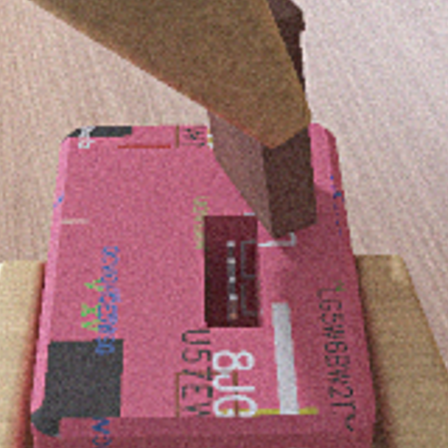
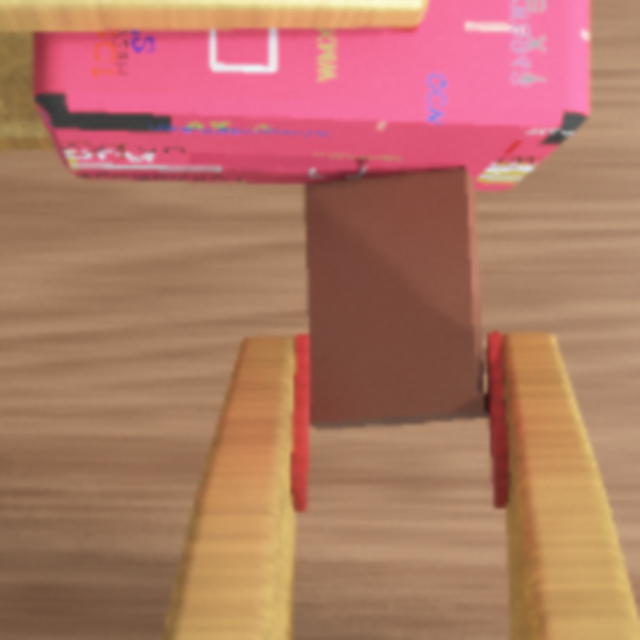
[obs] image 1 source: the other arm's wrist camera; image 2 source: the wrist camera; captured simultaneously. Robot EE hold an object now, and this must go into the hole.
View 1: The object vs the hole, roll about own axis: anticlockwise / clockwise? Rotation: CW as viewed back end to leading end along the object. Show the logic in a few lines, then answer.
Across its leading end, its midline runs from x=242, y=198 to x=286, y=183
Matched to the hole, that would run from x=241, y=194 to x=288, y=188
So it's rolled about 20° anticlockwise
Final answer: anticlockwise

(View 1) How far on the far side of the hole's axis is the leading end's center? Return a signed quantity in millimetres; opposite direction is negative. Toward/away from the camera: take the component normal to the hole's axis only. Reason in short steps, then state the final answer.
View 1: leading end at x=264, y=191, hole at x=232, y=268
View 2: leading end at x=389, y=181, hole at x=277, y=161
Let g be the gap along the axis, d the offset away from view 1's camera, and s the offset to the right in view 1
s ≈ 3.5 mm
In view 1 it looks 9.0 mm out along the axis: 0.75 g + 0.66 d - 0.01 s = 9.0
In view 2 it looks 12.2 mm across the axis (right is positive): 0.99 d - 0.11 s = 12.2
Solving: g = 0.9 mm, d = 12.7 mm
Final answer: +12.7

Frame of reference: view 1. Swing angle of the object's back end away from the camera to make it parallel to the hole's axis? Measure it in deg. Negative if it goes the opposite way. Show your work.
If it were straight, the object would be seen about 52° from end-on
It's seen about 54° from end-on
Its back end leans 54 - 52 = 2° further from the camera, so its leading end points nearer to the camera
Final answer: -2

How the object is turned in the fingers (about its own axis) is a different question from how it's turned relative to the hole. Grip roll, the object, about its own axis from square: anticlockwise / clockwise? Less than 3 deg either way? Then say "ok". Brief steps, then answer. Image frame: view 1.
Across its leading end, its midline runs from x=242, y=198 to x=286, y=183
Square in the fingers, that would run from x=241, y=196 to x=287, y=186
So it's rolled about 12° anticlockwise
Final answer: anticlockwise

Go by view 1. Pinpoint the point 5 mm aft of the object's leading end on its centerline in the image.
x=259, y=155

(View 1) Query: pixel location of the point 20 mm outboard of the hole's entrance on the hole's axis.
x=233, y=115

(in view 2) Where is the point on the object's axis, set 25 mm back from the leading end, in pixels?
x=398, y=405

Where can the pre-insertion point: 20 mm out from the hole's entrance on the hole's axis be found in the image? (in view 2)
x=278, y=350

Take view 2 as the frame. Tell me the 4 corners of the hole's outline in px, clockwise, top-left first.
x=187, y=152, x=369, y=158, x=362, y=170, x=188, y=165

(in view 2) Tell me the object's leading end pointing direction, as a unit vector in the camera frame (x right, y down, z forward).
[-0.04, -0.99, 0.11]

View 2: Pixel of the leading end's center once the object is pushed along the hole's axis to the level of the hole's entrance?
x=389, y=172

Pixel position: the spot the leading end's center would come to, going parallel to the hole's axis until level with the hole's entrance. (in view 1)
x=264, y=197

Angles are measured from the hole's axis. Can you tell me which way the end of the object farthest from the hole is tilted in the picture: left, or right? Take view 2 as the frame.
Right
